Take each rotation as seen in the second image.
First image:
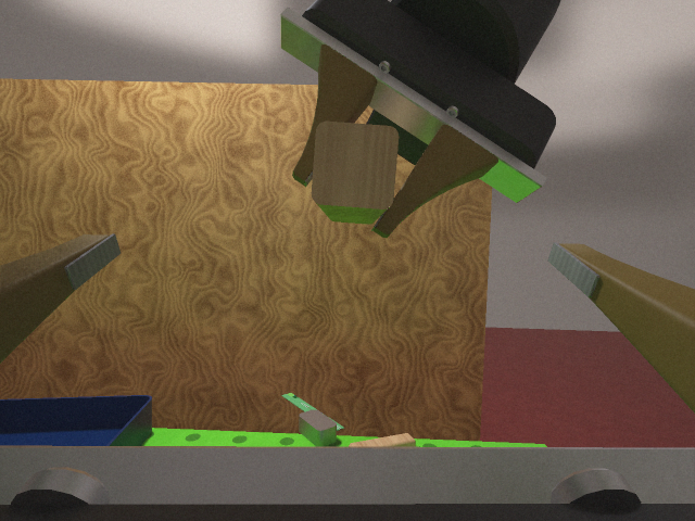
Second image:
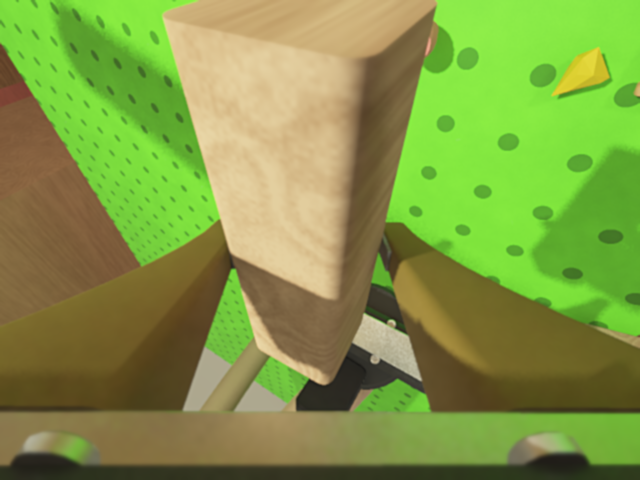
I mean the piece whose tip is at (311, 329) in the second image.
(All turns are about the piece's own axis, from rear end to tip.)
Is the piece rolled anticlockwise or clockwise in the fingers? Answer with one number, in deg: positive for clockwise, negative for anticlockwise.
29
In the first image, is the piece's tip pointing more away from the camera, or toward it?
toward
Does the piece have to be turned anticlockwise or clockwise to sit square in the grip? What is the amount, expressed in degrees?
anticlockwise, 29°
